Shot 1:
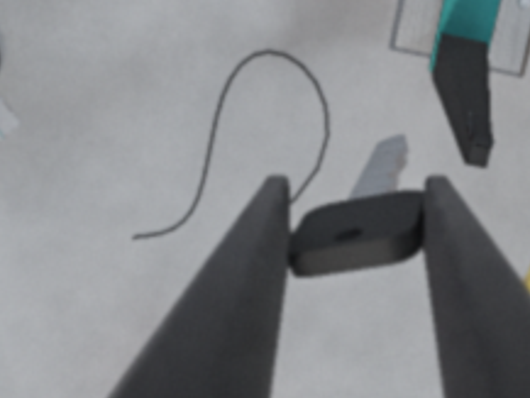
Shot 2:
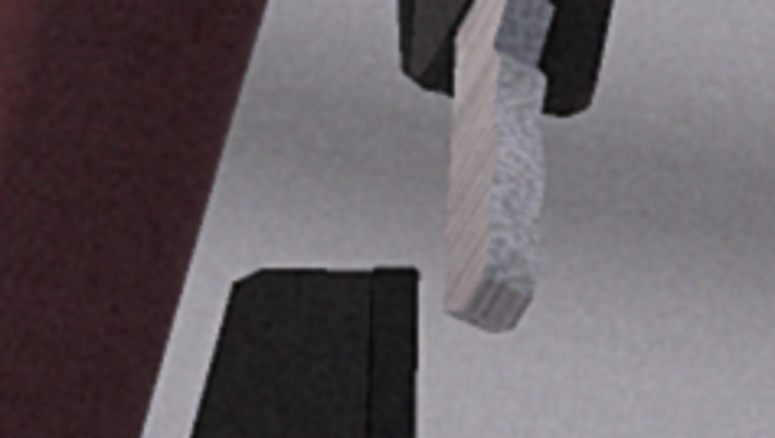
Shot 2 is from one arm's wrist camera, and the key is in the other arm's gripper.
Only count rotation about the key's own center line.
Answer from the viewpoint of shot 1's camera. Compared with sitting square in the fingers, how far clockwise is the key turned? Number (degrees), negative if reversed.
-14

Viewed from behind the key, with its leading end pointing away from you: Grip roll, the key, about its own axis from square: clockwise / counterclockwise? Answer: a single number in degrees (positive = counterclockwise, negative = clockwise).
14

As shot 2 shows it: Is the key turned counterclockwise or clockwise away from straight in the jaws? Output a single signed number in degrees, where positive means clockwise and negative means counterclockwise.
14
